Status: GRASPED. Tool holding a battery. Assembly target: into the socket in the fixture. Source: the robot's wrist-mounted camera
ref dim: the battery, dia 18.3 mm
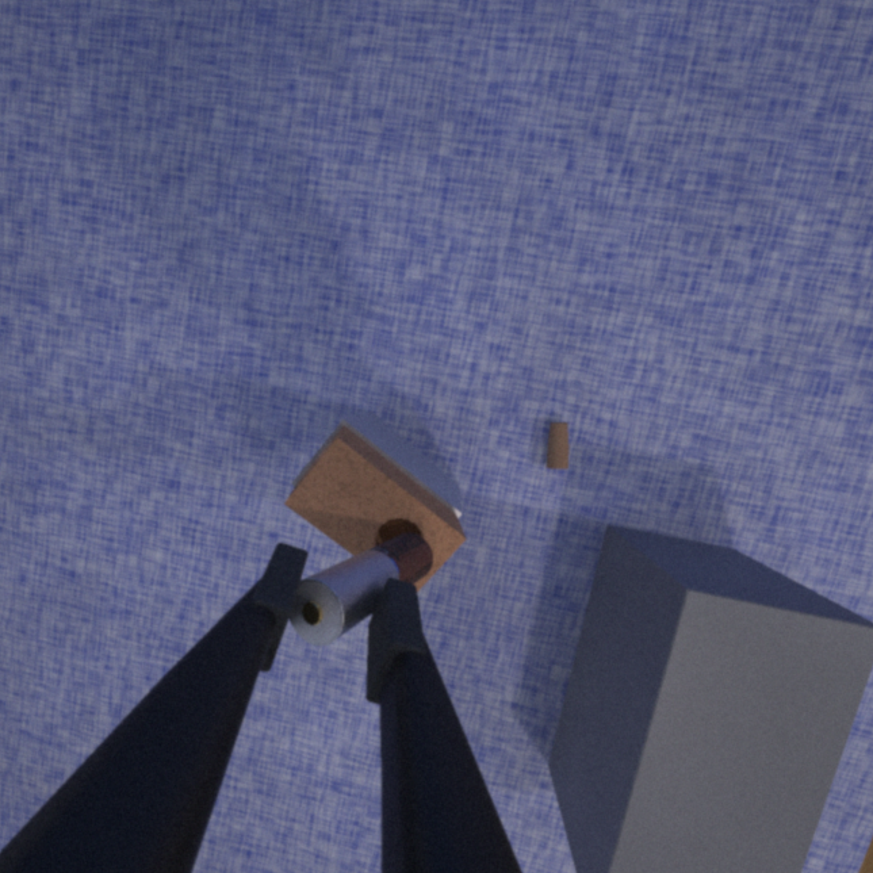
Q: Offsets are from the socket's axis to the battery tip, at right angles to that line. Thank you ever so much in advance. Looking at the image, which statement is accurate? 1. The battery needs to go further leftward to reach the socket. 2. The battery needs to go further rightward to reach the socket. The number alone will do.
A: 1
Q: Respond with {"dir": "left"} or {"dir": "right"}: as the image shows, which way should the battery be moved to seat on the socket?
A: {"dir": "left"}
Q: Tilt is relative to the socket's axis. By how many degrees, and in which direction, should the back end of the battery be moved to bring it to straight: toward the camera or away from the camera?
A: 14°, away from the camera
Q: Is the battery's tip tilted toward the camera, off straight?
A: No.
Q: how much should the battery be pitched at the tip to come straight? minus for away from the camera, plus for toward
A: +14°
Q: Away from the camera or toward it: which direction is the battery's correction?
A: Toward the camera.
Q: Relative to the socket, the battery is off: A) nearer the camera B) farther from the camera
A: B
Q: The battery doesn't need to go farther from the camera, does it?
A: No, it doesn't.
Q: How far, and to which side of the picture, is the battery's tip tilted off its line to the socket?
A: 26° to the right
